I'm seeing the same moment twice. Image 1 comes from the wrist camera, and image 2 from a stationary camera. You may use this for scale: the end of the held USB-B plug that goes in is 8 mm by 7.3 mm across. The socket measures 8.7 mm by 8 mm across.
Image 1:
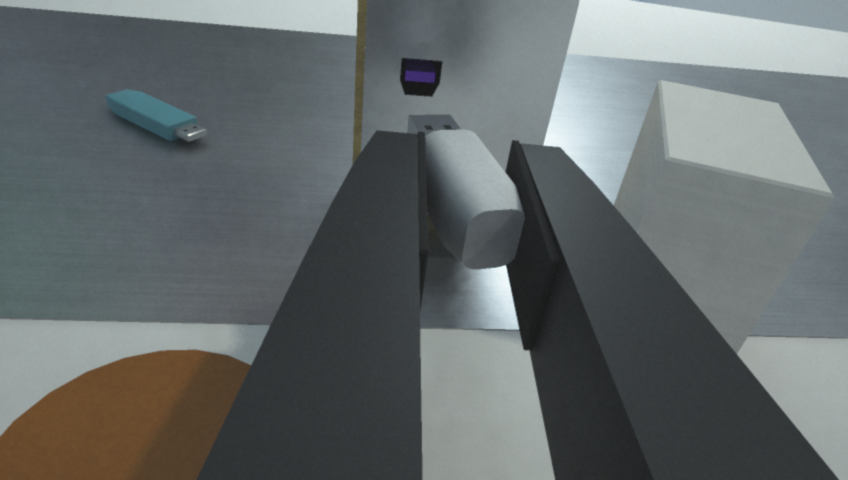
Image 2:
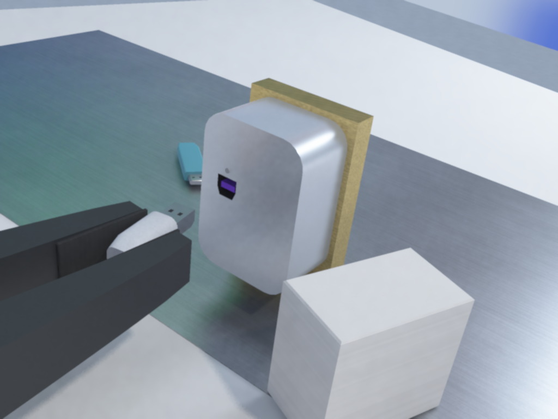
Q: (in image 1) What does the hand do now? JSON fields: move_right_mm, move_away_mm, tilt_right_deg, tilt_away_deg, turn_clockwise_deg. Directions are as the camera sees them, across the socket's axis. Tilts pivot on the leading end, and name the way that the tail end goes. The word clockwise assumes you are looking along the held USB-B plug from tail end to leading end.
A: {"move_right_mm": 0.6, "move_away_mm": -2.8, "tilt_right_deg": -11, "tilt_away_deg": -3, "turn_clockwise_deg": 0}
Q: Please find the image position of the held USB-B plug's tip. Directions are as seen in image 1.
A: [427, 132]
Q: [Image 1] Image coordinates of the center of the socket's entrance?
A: [420, 78]
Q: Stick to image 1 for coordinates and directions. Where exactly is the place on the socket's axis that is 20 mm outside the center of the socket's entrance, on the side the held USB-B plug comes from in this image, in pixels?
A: [427, 116]
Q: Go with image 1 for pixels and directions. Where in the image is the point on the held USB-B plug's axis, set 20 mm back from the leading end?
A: [460, 187]
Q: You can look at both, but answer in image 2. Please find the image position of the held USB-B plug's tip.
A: [184, 214]
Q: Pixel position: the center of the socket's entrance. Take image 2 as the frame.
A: [226, 187]
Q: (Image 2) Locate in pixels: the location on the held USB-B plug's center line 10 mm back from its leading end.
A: [167, 227]
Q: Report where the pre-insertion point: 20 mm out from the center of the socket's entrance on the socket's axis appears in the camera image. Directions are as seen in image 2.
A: [186, 206]
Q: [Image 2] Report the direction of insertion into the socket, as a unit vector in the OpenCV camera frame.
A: [0.60, -0.34, 0.72]
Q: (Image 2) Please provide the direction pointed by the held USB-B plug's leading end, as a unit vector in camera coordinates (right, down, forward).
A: [0.44, -0.41, 0.80]
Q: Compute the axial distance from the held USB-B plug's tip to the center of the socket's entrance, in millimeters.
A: 20.8
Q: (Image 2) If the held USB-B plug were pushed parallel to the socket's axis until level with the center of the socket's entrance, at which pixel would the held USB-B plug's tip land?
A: [226, 194]
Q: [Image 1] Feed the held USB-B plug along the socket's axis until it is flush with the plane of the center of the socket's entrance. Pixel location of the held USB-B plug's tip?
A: [419, 91]
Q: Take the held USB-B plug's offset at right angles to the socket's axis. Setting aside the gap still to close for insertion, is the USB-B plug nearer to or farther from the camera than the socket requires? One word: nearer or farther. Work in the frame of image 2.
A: farther
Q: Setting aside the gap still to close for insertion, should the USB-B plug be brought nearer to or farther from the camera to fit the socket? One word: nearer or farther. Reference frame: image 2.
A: nearer
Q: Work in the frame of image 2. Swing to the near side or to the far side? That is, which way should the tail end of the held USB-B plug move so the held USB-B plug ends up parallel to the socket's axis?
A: Far side
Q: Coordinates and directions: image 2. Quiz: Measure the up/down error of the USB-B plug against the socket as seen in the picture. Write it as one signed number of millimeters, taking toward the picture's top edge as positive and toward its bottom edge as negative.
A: -2.3 mm
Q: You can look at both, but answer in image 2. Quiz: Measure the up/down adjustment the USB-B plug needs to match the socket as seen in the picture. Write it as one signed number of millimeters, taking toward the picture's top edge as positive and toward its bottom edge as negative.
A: +2.3 mm
